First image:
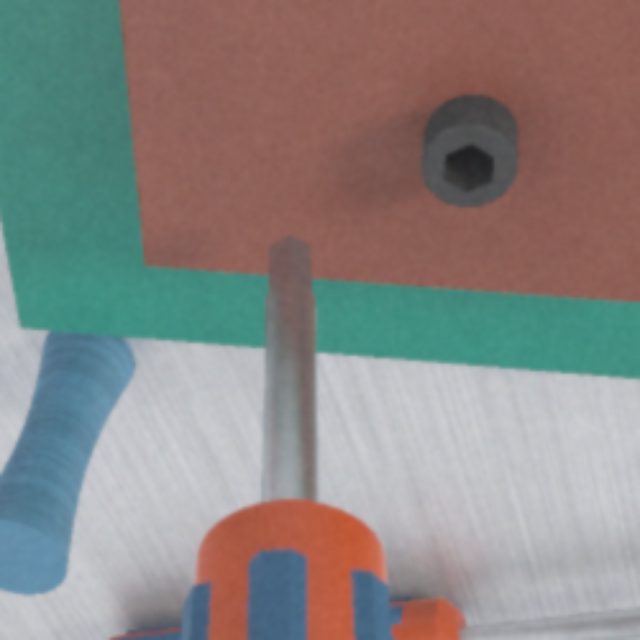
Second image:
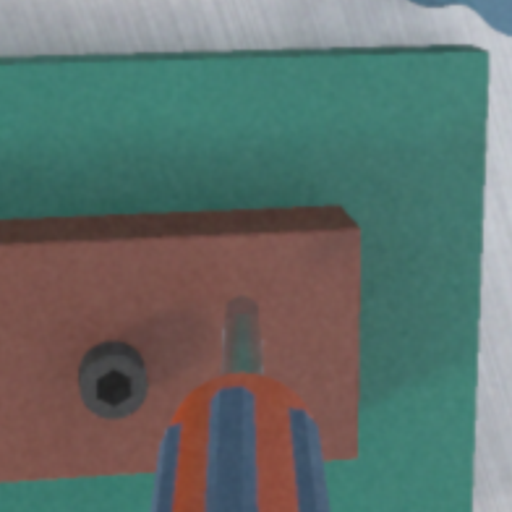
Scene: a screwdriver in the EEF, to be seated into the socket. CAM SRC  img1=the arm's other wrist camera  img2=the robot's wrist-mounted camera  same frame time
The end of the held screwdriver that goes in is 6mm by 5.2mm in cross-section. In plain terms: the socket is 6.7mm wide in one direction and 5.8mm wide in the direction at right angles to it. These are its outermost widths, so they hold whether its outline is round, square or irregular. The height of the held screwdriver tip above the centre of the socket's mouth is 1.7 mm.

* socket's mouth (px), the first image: (468, 168)
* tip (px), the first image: (290, 253)
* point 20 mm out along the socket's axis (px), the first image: (462, 267)
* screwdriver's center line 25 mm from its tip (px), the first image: (290, 382)
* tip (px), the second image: (241, 311)
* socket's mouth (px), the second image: (113, 388)
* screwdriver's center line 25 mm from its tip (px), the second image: (242, 365)
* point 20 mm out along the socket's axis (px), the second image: (119, 437)
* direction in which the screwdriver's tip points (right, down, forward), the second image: [0.00, -0.25, 0.97]
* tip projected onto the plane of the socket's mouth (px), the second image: (240, 308)
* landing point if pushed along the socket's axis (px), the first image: (292, 245)
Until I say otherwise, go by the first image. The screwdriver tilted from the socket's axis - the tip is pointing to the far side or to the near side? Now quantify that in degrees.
far side, 1°
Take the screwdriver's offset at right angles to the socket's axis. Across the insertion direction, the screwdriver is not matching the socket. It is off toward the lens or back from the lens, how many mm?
Back from the lens, 14.4 mm.
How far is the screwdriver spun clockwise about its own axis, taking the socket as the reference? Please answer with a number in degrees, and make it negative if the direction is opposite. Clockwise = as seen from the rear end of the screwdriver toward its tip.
0
